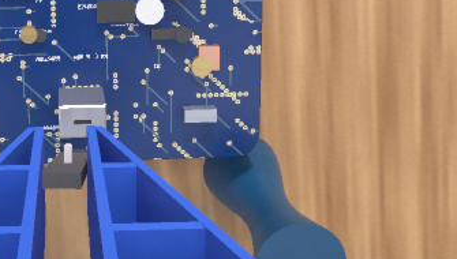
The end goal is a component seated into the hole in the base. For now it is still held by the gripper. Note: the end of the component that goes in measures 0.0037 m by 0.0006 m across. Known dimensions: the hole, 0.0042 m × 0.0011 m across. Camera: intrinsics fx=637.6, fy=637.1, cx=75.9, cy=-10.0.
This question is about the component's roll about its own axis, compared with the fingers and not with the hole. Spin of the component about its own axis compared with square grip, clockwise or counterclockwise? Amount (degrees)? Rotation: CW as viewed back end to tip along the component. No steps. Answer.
Clockwise, 1°
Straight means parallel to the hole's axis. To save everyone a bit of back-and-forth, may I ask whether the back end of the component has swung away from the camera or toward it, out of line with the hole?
Toward
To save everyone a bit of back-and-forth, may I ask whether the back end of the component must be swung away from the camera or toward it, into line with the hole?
Away
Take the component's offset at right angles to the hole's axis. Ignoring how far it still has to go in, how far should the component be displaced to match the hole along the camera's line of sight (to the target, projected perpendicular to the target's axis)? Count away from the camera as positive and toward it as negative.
-2.7 mm
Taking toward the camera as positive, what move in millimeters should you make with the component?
2.7 mm
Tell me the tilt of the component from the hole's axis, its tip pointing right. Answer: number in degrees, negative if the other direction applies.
5
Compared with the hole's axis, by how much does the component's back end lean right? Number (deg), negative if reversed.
-5
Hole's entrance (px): (82, 122)
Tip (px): (80, 150)
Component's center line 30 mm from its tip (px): (66, 172)
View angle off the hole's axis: 22°
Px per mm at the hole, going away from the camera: 4.0
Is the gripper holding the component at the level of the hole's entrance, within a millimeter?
No
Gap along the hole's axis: 0.0097 m
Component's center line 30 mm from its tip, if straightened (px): (85, 222)
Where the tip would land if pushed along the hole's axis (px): (79, 133)
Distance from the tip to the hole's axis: 0.0029 m
